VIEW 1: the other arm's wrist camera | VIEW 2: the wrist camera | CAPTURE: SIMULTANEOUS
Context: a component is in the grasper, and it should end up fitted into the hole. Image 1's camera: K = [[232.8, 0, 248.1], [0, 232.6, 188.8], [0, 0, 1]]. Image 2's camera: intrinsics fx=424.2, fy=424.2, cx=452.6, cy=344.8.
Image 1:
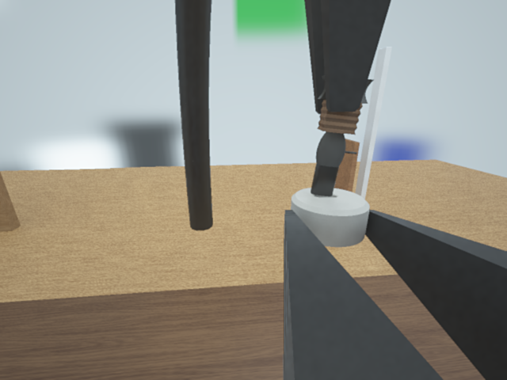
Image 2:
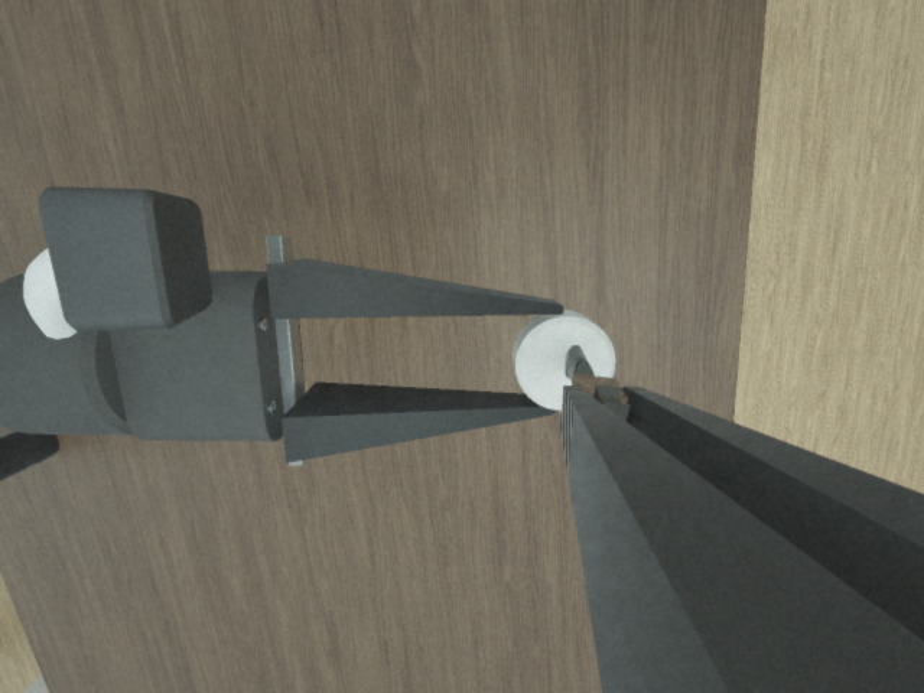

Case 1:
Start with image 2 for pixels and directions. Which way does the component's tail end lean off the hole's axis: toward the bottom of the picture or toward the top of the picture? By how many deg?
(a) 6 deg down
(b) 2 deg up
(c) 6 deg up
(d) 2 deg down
a

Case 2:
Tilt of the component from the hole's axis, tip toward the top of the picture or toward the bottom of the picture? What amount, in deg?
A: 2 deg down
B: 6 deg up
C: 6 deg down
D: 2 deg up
B

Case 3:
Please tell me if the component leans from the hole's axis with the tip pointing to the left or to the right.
Right

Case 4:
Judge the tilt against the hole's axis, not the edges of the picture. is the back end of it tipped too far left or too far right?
left

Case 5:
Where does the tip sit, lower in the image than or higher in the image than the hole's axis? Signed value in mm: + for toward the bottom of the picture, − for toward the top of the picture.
-2.6

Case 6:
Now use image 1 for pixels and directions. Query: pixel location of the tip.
(321, 194)

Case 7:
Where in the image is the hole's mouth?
(325, 195)

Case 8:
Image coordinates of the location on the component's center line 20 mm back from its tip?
(329, 158)

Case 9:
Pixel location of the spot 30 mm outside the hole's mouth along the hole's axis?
(331, 139)

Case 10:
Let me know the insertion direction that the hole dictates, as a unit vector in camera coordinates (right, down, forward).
[0.00, 0.95, 0.31]

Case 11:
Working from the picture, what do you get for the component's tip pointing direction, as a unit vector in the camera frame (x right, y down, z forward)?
[-0.10, 0.93, 0.34]

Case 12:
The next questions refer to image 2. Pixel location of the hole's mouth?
(573, 364)

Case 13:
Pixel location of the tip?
(573, 358)

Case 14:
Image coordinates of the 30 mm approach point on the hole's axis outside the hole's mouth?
(592, 390)

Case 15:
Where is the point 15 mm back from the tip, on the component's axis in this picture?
(580, 373)

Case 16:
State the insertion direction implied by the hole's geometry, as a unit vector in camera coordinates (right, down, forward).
[0.06, -0.25, 0.97]

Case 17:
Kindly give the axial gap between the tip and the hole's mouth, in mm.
0.8

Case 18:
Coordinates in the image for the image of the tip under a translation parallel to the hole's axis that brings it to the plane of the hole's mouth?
(573, 357)

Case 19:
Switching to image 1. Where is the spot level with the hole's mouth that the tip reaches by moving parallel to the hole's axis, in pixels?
(320, 195)
